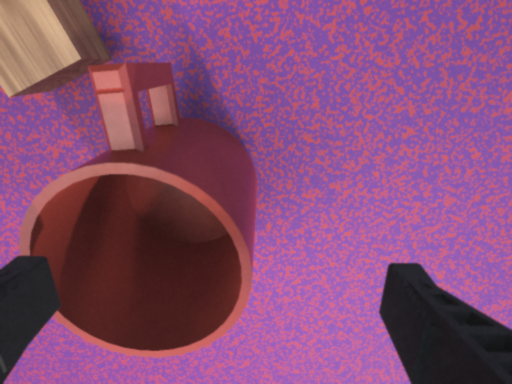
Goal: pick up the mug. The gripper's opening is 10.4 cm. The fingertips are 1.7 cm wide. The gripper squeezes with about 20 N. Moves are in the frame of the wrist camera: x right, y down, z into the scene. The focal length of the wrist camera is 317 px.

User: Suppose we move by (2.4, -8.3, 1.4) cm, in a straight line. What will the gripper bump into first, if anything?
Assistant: The mug

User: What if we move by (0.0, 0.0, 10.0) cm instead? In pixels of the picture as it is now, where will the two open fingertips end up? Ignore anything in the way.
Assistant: (154, 237) and (319, 240)

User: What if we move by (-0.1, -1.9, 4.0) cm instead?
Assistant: (109, 213) and (343, 216)

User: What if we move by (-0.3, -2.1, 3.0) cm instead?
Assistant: (93, 210) and (346, 214)

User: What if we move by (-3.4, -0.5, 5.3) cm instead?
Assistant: (54, 241) and (268, 245)

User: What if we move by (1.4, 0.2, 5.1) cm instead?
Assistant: (151, 255) and (369, 259)

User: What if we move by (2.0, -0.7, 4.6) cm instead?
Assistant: (160, 239) and (386, 243)

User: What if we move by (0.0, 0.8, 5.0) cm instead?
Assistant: (121, 269) and (340, 273)

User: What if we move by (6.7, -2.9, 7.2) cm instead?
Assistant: (260, 190) and (453, 193)
